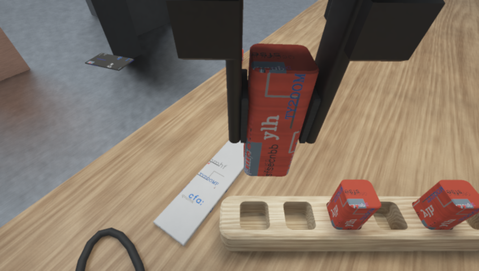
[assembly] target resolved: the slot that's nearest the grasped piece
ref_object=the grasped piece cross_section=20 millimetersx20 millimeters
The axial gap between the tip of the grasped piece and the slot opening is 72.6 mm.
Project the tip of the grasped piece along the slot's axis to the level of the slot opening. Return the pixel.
[255, 223]

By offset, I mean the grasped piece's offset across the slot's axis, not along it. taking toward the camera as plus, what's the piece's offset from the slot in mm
+6.3 mm

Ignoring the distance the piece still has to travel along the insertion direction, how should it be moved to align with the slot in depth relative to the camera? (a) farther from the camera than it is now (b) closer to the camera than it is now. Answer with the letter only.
a

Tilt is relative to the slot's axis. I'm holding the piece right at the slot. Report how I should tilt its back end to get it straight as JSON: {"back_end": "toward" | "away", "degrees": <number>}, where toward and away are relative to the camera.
{"back_end": "toward", "degrees": 2}

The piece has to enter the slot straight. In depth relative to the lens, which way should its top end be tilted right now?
Toward the lens

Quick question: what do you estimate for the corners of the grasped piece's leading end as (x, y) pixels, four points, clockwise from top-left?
[244, 144], [281, 145], [287, 176], [245, 175]

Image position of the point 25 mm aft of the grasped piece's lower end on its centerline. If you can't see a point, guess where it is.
[271, 118]

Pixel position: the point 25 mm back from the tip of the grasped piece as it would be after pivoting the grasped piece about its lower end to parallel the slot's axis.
[270, 120]

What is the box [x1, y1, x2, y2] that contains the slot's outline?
[239, 201, 270, 229]

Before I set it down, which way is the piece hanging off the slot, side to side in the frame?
Right

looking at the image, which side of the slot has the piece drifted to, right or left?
right

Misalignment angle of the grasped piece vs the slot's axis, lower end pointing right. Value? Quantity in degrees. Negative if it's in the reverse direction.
-1

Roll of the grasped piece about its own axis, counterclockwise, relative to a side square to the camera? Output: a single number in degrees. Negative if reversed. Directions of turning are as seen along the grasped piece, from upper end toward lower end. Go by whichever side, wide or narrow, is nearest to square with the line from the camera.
12

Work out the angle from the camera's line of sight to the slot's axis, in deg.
25

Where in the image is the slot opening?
[254, 214]

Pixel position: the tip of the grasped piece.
[264, 159]

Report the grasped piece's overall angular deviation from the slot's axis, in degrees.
2
